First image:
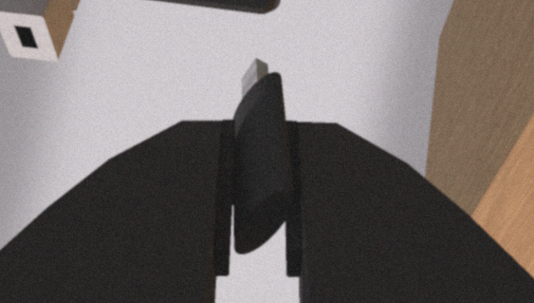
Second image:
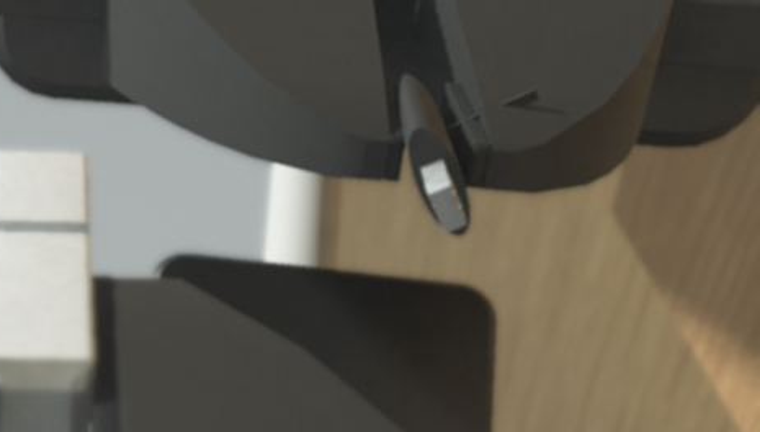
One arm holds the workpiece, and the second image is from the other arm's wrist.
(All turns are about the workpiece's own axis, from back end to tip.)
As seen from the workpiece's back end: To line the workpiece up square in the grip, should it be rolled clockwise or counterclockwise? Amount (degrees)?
31° counterclockwise
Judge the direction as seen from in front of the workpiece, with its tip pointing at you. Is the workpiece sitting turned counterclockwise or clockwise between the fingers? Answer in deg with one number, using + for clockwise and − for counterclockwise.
-31
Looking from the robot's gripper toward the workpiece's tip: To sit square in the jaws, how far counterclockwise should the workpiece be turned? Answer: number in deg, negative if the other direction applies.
31
